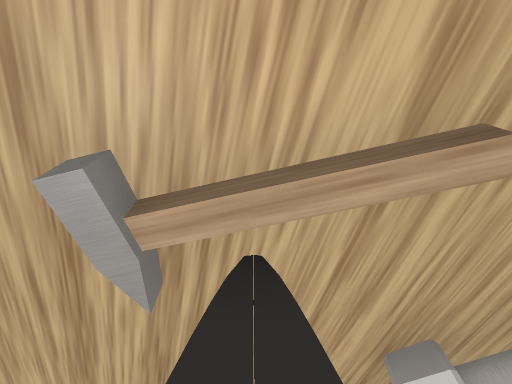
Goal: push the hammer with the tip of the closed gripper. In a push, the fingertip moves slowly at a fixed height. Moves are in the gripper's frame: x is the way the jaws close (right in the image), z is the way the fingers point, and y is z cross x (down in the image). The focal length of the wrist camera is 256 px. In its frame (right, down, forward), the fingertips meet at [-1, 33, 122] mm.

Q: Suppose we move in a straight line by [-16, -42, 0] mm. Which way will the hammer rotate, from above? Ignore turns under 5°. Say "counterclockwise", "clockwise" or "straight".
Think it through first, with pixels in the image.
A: The push goes from [253, 259] to [211, 180].
In the image, it goes mostly up.
The center of mass is at [135, 223]. Projected to the push's height, it's at [132, 227].
The push's line passes right of the center of mass.
Pushing up, right of the center of mass, turns it counterclockwise.
Answer: counterclockwise

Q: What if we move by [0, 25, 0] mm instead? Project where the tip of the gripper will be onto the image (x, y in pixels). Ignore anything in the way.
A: [253, 295]

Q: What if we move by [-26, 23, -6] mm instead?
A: [200, 303]

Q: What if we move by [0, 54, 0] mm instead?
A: [253, 330]

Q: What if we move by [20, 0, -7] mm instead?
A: [297, 270]
